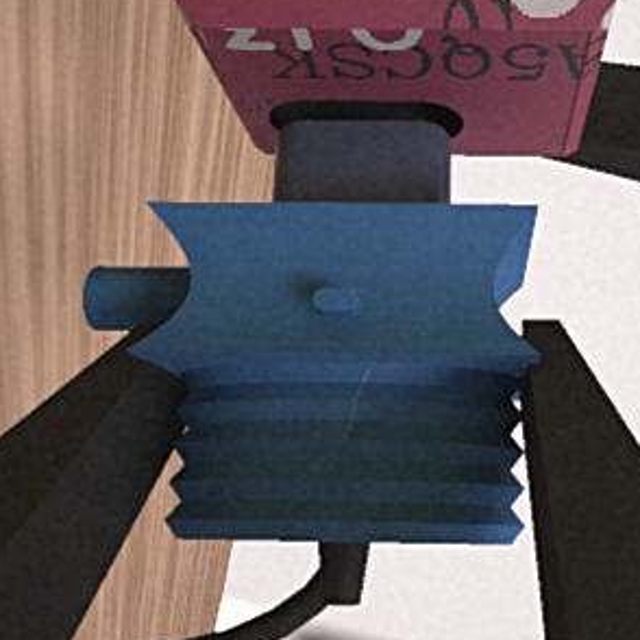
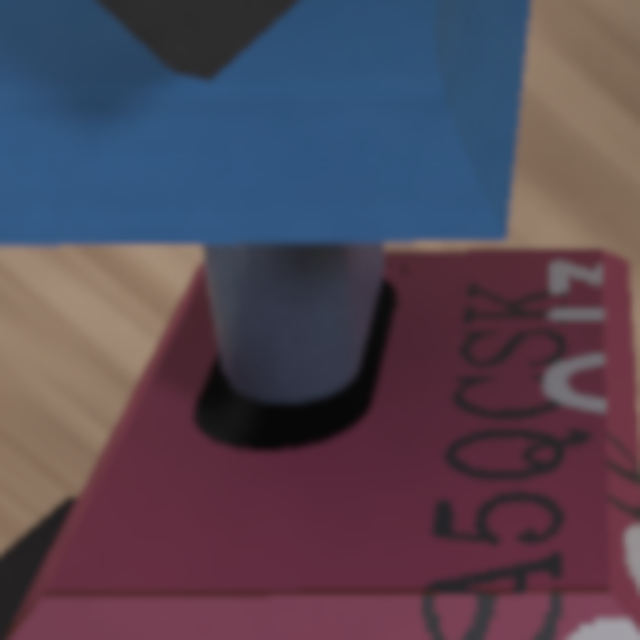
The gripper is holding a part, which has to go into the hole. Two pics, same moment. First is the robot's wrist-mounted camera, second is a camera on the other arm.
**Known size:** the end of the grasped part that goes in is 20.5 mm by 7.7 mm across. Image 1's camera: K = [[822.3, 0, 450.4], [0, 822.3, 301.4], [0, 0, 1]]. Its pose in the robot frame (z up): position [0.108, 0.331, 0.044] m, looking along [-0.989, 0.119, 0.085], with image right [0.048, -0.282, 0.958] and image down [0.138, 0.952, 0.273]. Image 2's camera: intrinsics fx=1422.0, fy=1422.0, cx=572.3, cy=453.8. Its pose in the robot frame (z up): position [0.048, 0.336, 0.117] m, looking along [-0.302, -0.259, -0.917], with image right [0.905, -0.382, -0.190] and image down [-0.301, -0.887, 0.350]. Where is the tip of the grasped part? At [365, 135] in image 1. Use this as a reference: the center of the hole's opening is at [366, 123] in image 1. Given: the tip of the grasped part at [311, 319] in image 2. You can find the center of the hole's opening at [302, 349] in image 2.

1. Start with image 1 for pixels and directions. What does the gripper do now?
It's lined up and straight, so guide it straight in.

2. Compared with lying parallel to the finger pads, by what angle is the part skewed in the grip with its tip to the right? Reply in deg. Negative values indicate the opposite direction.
+1

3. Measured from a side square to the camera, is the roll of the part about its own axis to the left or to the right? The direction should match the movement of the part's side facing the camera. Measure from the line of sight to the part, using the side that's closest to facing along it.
left

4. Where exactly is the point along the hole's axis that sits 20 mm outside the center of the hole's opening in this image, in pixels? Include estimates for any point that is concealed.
[357, 283]

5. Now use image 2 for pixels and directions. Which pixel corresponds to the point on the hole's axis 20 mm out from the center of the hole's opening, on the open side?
[258, 28]

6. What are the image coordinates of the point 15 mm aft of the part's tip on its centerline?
[279, 81]

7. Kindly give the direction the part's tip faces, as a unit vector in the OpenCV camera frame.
[0.01, 0.83, 0.56]

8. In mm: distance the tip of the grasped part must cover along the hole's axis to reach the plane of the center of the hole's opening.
2 mm

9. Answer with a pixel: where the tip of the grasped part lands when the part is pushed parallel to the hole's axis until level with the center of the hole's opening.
[315, 349]

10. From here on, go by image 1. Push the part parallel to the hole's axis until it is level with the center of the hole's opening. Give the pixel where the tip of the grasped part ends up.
[366, 119]

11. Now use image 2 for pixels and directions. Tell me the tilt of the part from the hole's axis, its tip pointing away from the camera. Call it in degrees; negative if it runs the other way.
0
